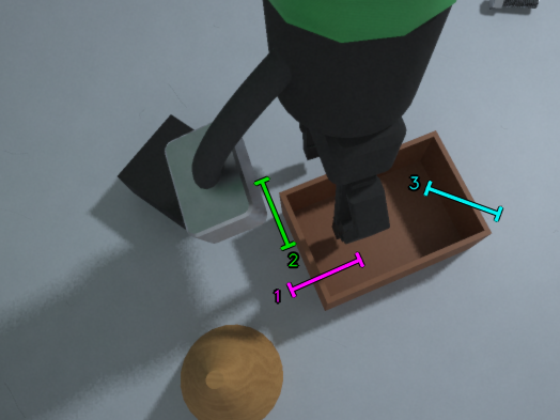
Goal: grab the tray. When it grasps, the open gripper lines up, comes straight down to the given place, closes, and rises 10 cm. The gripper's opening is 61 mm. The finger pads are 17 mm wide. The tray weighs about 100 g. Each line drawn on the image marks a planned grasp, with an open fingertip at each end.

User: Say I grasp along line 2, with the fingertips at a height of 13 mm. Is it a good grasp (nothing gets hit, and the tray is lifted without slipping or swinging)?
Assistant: No.
